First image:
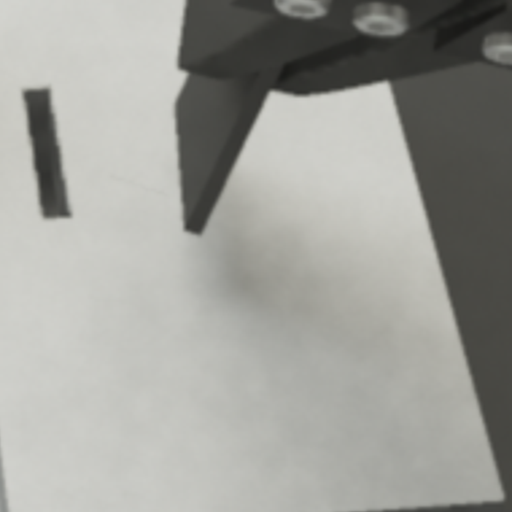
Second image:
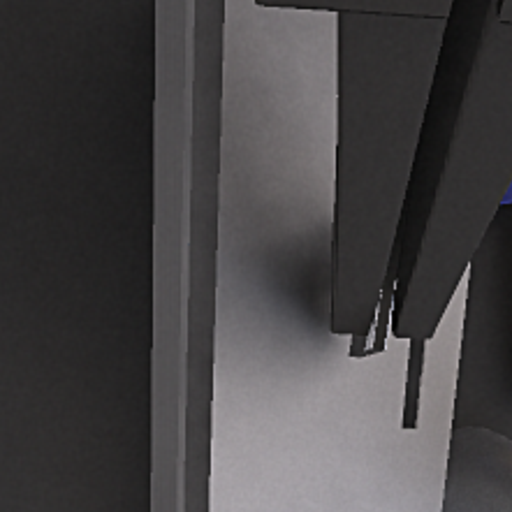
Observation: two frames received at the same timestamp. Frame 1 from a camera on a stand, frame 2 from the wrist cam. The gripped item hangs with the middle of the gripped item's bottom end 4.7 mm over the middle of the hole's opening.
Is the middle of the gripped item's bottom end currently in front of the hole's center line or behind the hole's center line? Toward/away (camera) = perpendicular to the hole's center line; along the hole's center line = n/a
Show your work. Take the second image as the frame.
The second image: leading end at [365, 286], hole at [416, 362]
The first image: leading end at [186, 169], hole at [46, 150]
Let g be the gap along the axis, d the offset away from the second image's camera, and s the offset downward in the second image
s ≈ -13.8 mm
In the second image it looks -9.6 mm out along the axis: 0.52 g + 0.85 d + 0.07 s = -9.6
In the first image it looks -2.8 mm out along the axis: 0.79 g - 0.13 d + 0.6 s = -2.8
Solving: g = 4.8 mm, d = -13.1 mm
Final answer: in front

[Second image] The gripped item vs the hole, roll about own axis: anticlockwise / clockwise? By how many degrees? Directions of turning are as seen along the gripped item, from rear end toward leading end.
clockwise, 5°

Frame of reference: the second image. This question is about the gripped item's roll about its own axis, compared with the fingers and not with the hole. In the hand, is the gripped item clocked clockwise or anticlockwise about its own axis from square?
clockwise

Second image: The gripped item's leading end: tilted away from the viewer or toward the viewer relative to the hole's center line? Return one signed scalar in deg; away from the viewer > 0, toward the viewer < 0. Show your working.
Leading end at [365, 286]
30 mm back along its center line: [391, 260]
If it were straight, that would be at [464, 268]
The difference has a component of 65.7 px toward the viewer
At about 6.12 px/mm, that's 65.7 / 6.12 = 10.7 mm
Its rear end leans asin(10.7 / 30) = 21° that way, so its leading end points away from the viewer
Final answer: 21
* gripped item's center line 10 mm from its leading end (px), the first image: [218, 101]
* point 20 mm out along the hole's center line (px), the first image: [41, 10]
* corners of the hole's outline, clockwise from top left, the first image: [22, 88], [48, 85], [70, 216], [43, 218]
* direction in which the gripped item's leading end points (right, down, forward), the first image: [-0.27, 0.73, 0.63]
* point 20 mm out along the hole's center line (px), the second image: [478, 362]
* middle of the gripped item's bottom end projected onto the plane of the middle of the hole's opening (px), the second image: [353, 288]
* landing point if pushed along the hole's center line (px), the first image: [186, 202]
